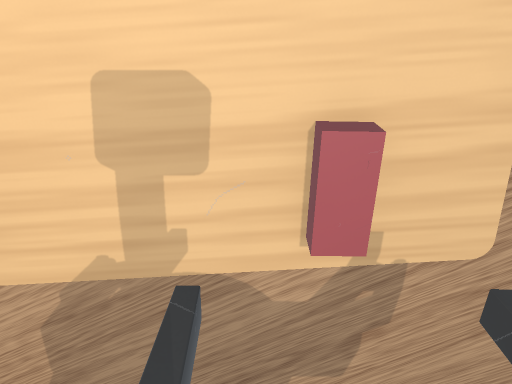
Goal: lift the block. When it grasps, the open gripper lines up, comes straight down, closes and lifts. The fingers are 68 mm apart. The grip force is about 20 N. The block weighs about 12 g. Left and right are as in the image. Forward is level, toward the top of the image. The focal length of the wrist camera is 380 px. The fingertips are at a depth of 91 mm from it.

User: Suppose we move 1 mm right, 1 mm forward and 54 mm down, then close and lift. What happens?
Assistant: It's held firmly, and lifts cleanly.
